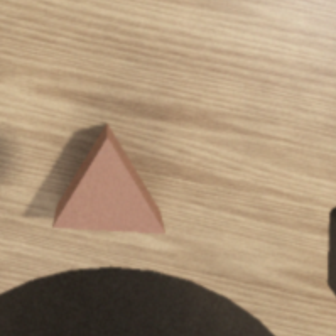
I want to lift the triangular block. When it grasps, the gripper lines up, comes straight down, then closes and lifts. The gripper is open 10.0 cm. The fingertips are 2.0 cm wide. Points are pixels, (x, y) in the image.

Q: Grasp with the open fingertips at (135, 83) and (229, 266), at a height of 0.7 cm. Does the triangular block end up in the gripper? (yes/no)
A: no
